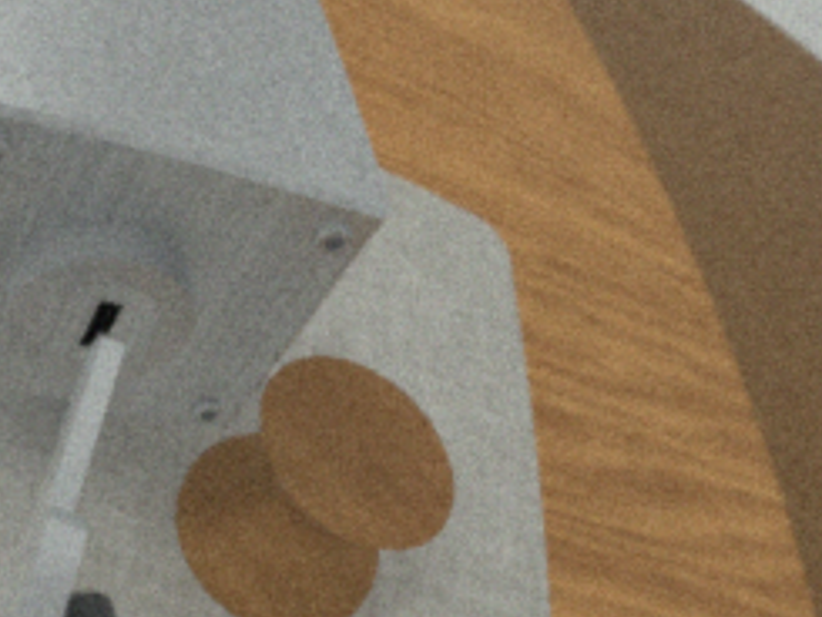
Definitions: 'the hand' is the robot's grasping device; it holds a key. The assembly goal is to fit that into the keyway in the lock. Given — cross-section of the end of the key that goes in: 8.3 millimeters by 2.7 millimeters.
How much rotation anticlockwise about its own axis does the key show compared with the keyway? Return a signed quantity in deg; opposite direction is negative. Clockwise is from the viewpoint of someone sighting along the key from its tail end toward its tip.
-3
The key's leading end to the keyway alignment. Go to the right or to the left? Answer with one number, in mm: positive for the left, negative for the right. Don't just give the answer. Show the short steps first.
Tip at (106, 345), keyway at (100, 325)
Gap along the axis ≈ 6.2 mm
Pushed straight in, it lands at (104, 304)
Its miss has a component of 4.7 px to the right
Scale that way ≈ 8.52 px/mm
Offset = 4.7 / 8.52 = 0.6 mm
Answer: 0.6
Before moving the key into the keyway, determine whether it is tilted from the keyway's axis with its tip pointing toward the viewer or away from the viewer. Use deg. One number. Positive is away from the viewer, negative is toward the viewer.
6
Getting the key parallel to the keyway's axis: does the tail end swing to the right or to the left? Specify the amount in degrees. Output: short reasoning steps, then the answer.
Tip at (106, 345)
30 mm back along its center line: (33, 563)
If it were straight, that would be at (116, 586)
The difference has a component of 81.3 px to the left
At about 10.49 px/mm, that's 81.3 / 10.49 = 7.8 mm
Its tail end leans asin(7.8 / 30) = 15° that way, so its tip points to the right
Answer: 15° right
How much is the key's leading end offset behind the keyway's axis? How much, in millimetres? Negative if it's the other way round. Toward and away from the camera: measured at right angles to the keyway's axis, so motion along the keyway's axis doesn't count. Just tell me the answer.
-3.7
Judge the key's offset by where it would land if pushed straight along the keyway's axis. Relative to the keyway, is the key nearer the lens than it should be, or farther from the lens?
Nearer
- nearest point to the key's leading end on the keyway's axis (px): (102, 365)
